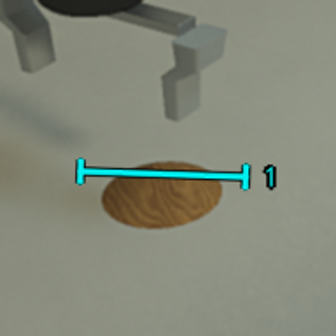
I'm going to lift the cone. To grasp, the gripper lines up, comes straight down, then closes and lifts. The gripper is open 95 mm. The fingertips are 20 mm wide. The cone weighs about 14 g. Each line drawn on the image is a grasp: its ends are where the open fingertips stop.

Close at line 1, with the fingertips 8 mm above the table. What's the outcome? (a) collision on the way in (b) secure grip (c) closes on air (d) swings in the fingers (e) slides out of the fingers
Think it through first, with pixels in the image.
Open fingertips: (80, 171) and (245, 176)
Way in: clear.
The fingers overlap it by 9 mm from their tips.
They meet a corner or a slope.
That's too steep for friction to hold.
Answer: e
